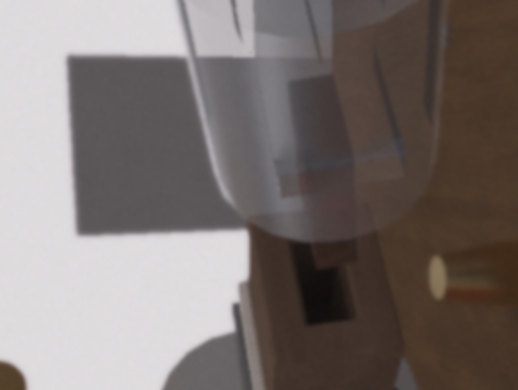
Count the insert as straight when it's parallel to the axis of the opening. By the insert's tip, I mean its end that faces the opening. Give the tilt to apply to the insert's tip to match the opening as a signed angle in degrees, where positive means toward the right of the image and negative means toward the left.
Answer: -6°
